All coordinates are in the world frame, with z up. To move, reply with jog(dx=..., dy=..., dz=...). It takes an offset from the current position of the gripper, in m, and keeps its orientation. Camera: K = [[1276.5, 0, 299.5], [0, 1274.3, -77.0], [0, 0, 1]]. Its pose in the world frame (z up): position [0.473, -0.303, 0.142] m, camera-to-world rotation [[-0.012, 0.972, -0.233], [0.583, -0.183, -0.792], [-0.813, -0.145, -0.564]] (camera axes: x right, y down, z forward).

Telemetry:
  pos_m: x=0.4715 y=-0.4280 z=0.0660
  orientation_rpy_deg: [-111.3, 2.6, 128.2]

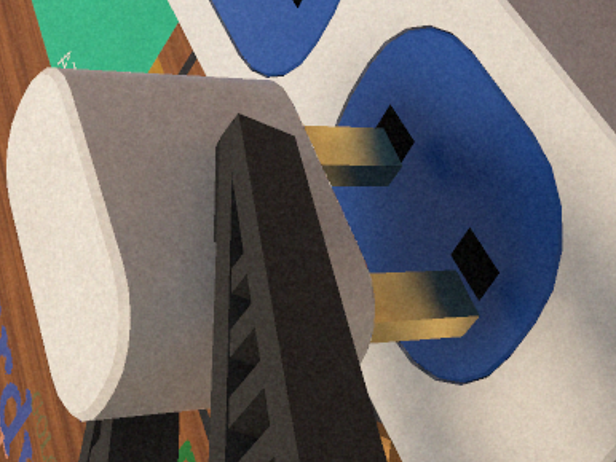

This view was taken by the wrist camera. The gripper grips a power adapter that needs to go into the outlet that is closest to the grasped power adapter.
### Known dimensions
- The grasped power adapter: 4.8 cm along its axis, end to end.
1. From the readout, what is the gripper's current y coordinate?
-0.4280
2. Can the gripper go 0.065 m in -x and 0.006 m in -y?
jog(dx=-0.0650, dy=-0.0060, dz=0.0000)
